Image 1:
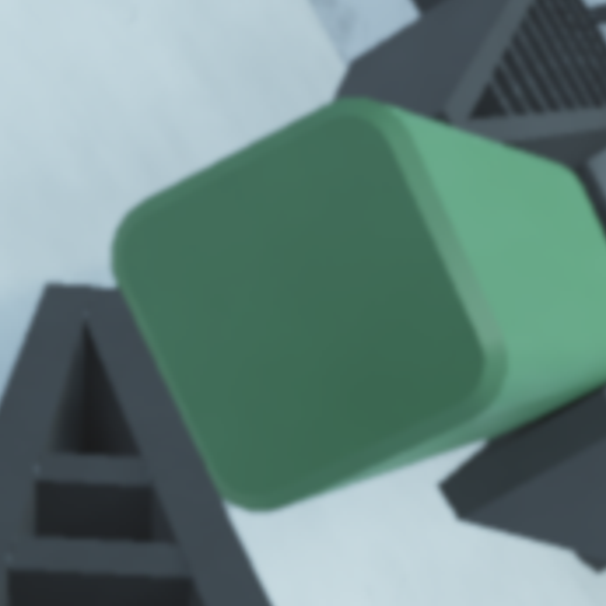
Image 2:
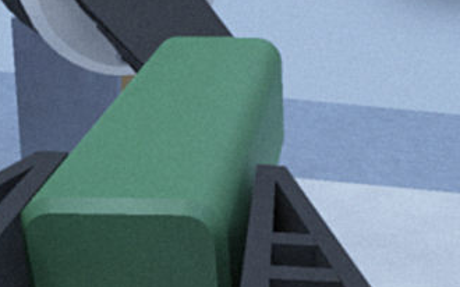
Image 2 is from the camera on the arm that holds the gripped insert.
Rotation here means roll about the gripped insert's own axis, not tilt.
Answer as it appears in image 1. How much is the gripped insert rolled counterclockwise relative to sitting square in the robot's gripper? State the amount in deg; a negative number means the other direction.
-5

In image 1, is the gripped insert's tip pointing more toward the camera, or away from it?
toward

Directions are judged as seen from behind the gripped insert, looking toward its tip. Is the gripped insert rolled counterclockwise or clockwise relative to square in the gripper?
counterclockwise
